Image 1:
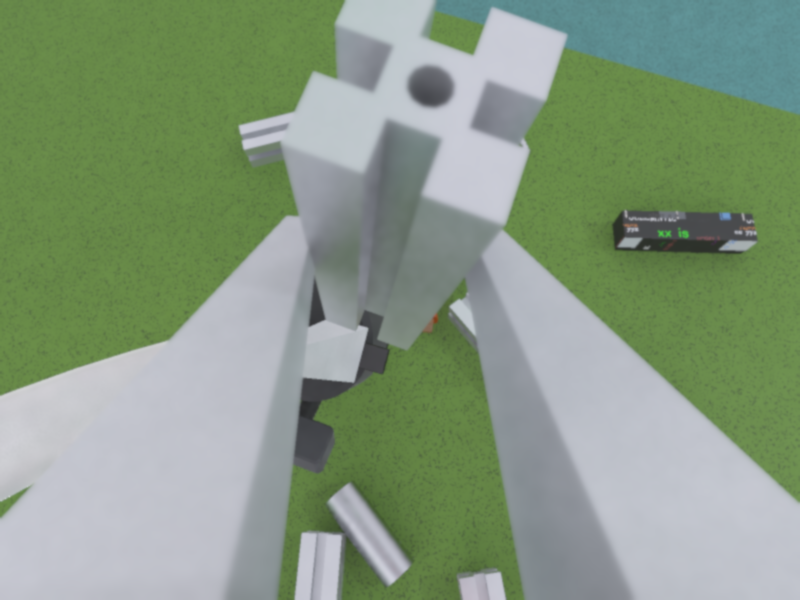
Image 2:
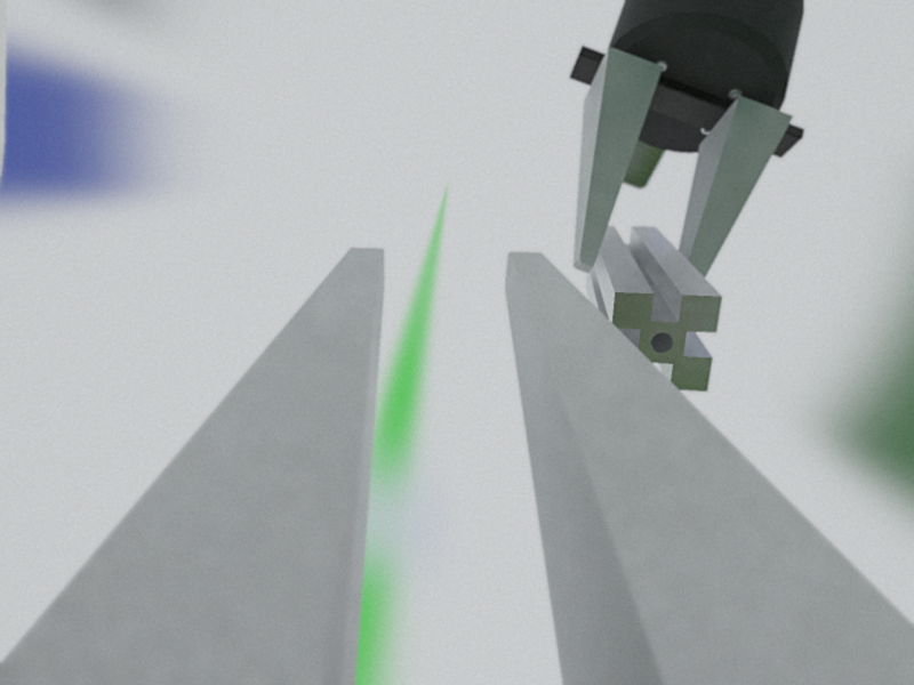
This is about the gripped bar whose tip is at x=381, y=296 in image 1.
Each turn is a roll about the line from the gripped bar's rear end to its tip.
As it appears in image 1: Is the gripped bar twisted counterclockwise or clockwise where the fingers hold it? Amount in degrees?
19° clockwise
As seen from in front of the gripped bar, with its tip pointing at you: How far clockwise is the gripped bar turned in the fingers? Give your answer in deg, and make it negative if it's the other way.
-19
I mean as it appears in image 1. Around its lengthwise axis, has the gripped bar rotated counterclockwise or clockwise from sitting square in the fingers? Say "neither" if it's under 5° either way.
clockwise
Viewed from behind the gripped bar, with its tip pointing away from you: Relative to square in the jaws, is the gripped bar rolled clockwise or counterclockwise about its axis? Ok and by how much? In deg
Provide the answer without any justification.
19° clockwise
